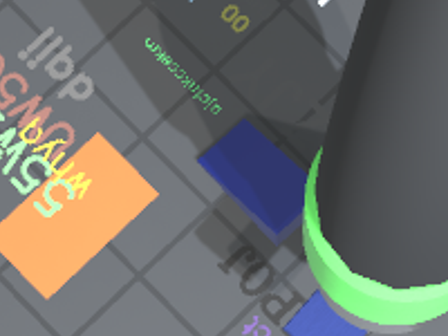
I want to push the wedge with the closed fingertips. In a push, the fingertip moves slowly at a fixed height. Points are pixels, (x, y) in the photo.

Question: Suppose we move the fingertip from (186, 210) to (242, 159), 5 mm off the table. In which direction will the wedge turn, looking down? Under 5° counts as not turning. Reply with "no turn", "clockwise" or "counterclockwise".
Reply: clockwise
